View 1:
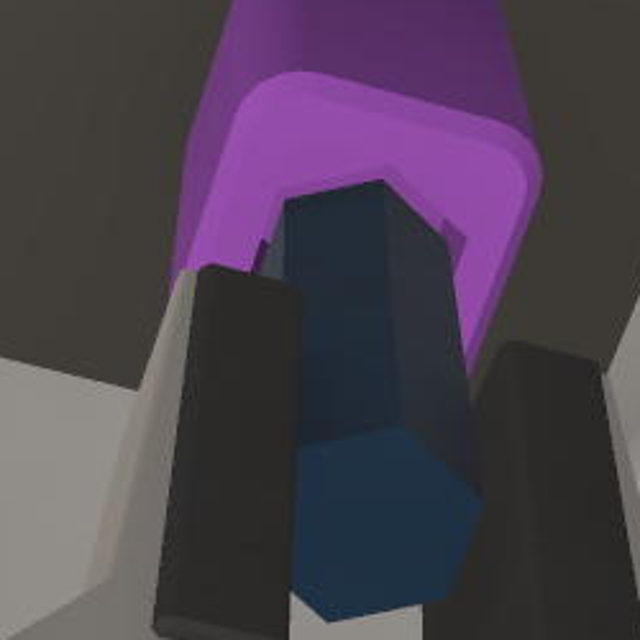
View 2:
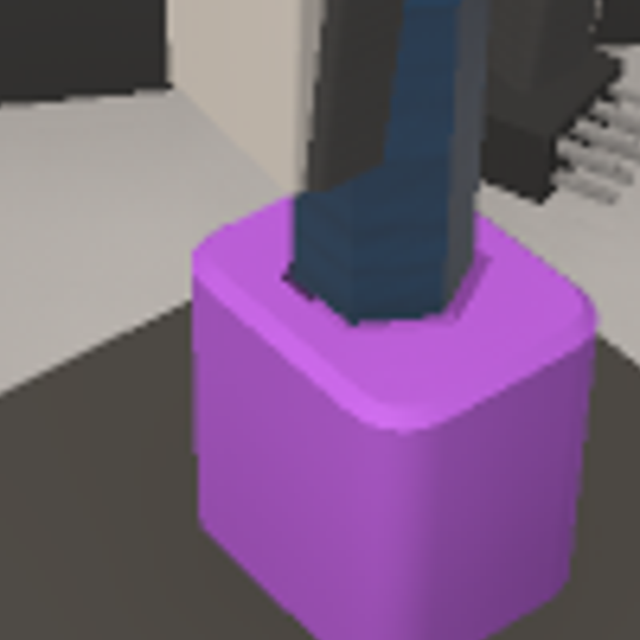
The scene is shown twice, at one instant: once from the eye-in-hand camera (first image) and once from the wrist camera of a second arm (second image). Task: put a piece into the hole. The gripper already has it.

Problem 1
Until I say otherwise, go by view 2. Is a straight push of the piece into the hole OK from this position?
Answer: Yes. It's lined up and straight, so push it straight in.
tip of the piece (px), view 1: (352, 262)
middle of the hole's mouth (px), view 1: (356, 262)
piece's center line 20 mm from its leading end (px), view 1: (357, 389)
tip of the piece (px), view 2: (383, 268)
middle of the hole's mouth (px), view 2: (386, 268)
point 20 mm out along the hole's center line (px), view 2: (392, 110)
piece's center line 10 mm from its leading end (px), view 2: (385, 191)
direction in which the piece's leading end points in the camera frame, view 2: [0.01, 0.74, 0.68]
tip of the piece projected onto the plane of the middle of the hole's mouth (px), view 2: (383, 270)
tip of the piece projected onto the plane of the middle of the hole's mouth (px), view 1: (352, 261)
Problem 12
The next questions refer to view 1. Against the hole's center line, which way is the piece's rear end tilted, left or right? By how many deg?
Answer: 0°
